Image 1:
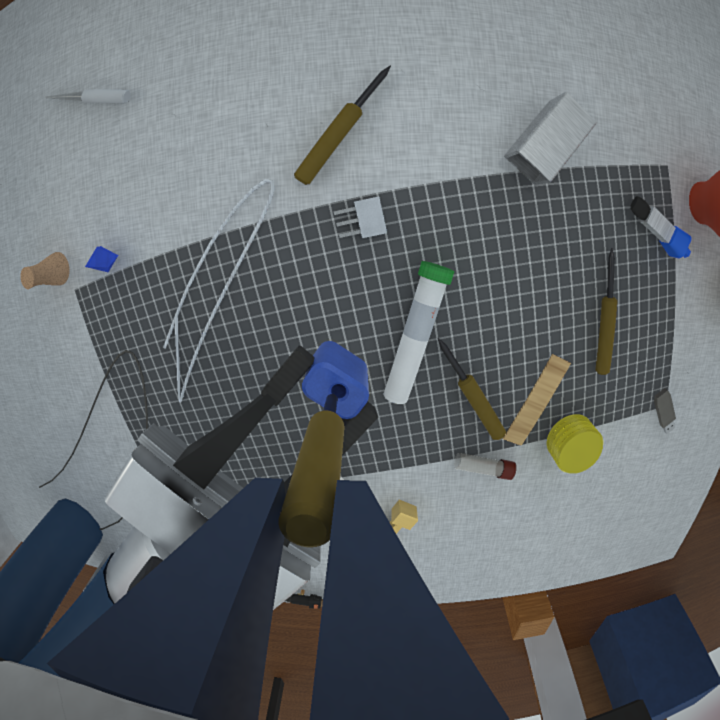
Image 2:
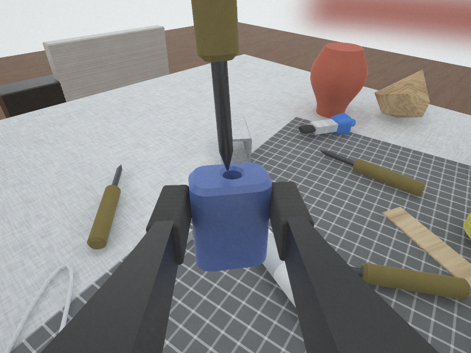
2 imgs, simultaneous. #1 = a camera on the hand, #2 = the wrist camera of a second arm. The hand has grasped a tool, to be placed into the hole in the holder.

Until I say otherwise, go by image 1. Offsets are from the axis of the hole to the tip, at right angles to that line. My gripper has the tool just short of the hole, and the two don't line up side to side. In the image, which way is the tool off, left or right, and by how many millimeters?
Left, 2.4 mm
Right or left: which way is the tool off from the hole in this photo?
It's off to the left.
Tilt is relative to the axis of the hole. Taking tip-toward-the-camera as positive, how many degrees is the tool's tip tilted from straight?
-5 degrees
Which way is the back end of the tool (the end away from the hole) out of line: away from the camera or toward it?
Toward it
